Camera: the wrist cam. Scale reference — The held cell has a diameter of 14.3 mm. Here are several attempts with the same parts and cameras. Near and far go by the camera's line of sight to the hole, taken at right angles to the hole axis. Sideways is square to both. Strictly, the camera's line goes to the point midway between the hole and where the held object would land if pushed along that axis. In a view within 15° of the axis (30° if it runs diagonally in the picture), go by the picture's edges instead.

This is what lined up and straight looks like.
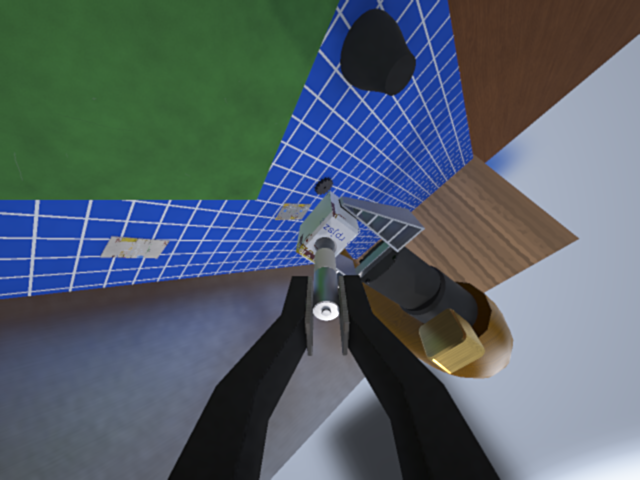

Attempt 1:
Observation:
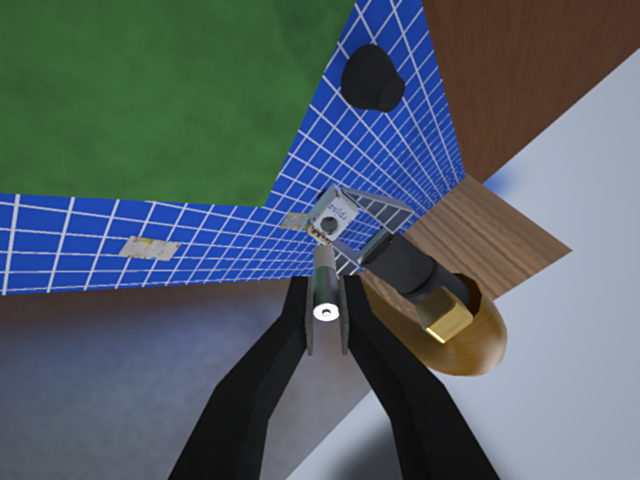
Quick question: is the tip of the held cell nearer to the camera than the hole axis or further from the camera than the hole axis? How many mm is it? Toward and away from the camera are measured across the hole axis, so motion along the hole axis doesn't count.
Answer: 2.8 mm further
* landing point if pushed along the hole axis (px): [323, 228]

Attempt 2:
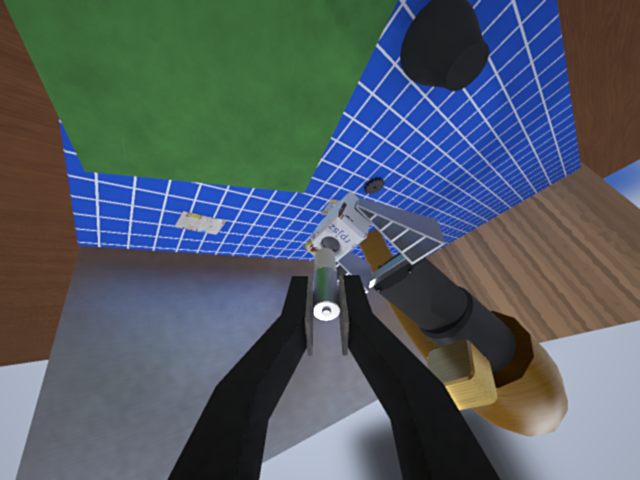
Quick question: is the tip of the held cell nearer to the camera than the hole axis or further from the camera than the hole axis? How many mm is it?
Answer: 0.0 mm
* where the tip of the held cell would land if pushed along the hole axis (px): [329, 246]

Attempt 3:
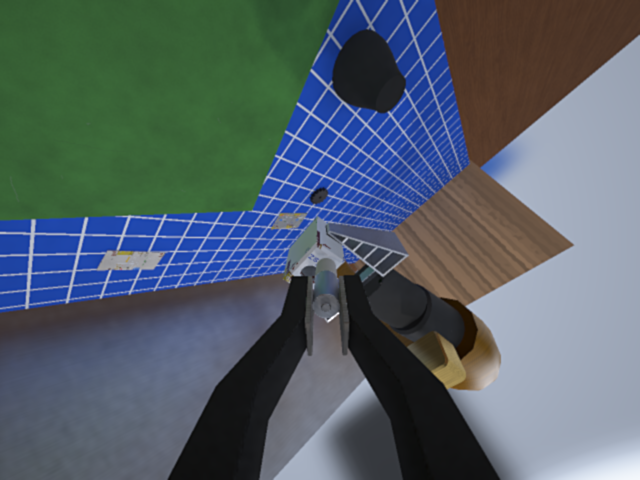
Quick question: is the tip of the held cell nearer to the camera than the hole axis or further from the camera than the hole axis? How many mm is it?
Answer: 12.9 mm nearer
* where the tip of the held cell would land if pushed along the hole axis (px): [325, 261]

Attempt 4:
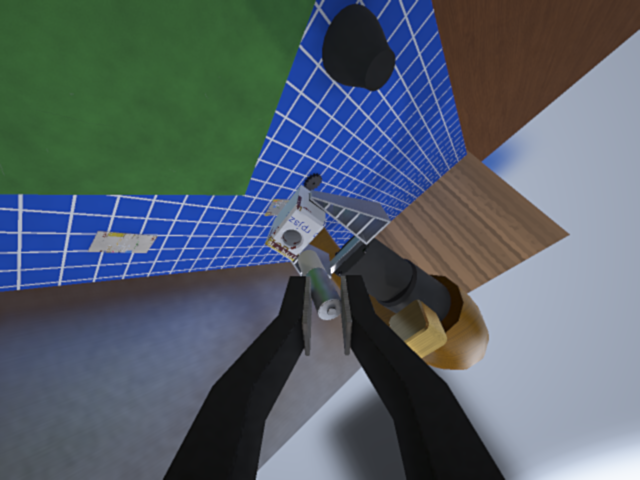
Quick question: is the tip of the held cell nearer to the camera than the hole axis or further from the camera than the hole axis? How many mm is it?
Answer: 0.7 mm further
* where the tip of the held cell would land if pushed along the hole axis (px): [308, 242]
